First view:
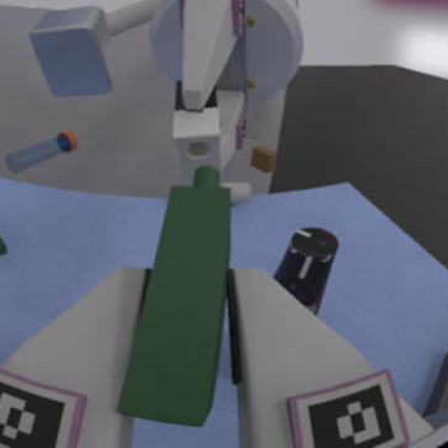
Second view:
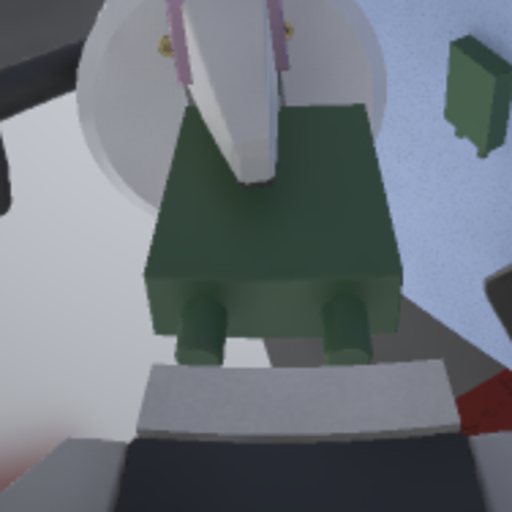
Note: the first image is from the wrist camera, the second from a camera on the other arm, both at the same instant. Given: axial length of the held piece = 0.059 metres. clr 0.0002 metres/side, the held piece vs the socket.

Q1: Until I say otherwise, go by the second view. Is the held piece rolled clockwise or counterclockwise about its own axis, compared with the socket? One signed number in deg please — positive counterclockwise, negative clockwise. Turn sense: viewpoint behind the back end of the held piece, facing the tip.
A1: 0
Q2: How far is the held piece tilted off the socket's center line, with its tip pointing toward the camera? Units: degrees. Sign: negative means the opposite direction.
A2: -7
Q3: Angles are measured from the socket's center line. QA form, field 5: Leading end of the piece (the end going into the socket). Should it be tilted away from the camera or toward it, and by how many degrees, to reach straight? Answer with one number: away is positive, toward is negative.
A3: -7°
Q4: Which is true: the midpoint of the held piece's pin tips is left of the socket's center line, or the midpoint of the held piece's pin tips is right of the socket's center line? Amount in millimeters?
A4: left, 2.9 mm
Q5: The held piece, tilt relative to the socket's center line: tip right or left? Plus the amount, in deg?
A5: right, 1 degree
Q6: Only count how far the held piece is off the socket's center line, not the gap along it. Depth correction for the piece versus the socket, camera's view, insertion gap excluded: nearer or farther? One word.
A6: nearer
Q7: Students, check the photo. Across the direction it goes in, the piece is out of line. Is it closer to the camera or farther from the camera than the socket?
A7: Farther
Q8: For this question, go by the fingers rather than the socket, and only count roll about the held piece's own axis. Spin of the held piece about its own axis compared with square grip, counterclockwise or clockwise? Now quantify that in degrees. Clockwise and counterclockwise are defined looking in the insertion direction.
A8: counterclockwise, 6 degrees
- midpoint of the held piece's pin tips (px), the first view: [209, 191]
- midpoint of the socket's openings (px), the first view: [201, 170]
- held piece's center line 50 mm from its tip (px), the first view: [181, 375]
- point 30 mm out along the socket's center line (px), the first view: [203, 262]
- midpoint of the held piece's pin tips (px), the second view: [273, 362]
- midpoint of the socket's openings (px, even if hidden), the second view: [297, 402]
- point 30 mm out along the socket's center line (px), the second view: [295, 263]
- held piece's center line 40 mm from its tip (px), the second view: [275, 188]
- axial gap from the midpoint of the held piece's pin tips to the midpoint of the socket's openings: 9.7 mm
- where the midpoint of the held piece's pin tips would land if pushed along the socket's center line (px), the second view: [272, 415]
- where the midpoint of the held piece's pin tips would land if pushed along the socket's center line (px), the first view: [208, 164]
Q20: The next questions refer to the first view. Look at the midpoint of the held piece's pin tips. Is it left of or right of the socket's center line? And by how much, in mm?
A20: right, 2.1 mm
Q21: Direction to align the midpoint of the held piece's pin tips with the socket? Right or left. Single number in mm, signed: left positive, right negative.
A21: 2.1
